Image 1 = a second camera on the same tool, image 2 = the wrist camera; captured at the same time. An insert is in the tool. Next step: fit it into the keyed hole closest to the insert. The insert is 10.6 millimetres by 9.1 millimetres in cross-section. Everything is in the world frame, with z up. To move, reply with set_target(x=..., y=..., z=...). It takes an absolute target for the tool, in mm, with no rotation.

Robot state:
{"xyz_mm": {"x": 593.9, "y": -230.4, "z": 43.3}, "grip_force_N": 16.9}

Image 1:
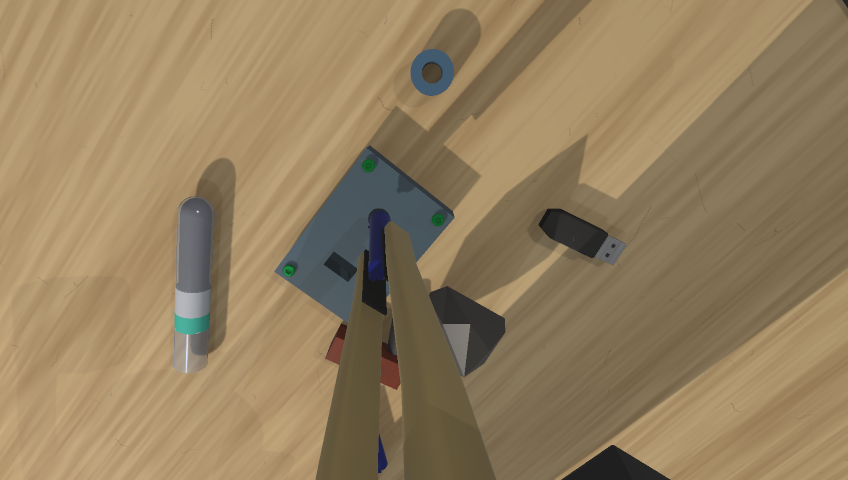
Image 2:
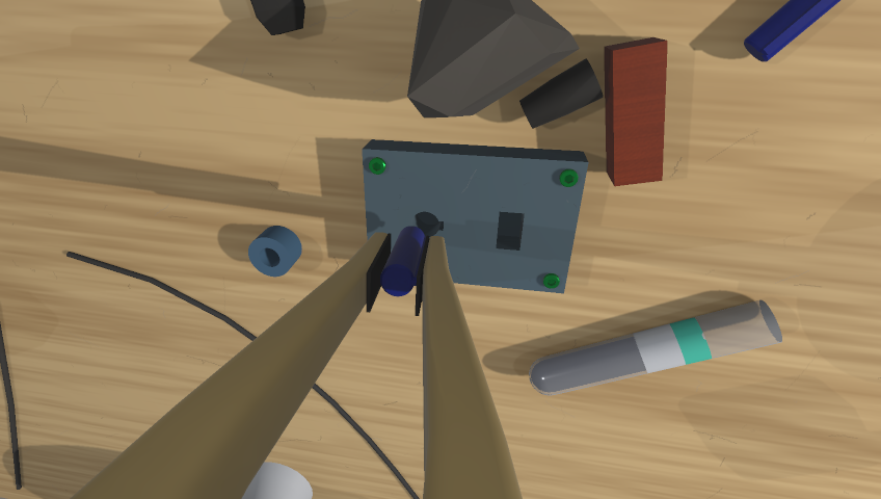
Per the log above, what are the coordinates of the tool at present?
{"x": 593.9, "y": -230.4, "z": 43.3}
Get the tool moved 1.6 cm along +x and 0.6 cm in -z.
set_target(x=609.9, y=-230.4, z=37.3)
